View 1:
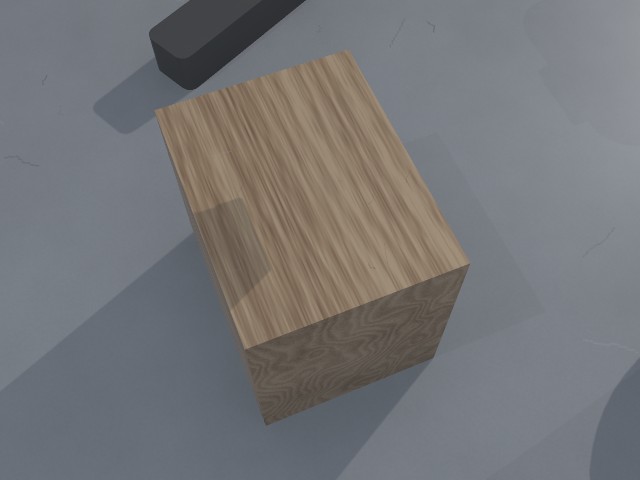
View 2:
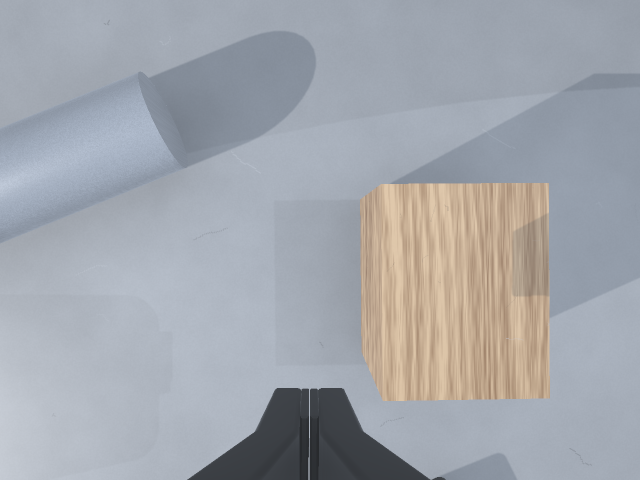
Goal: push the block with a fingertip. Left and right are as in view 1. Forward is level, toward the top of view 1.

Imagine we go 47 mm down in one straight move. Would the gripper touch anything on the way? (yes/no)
no
